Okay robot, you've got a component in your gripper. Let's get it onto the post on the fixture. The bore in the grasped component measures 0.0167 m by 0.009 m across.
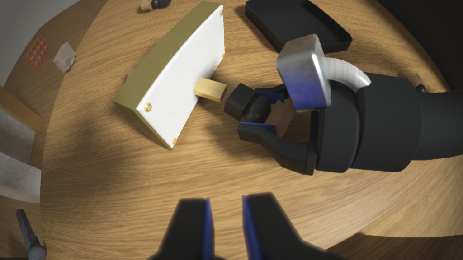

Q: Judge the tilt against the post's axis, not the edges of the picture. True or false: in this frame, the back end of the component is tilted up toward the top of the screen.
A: False
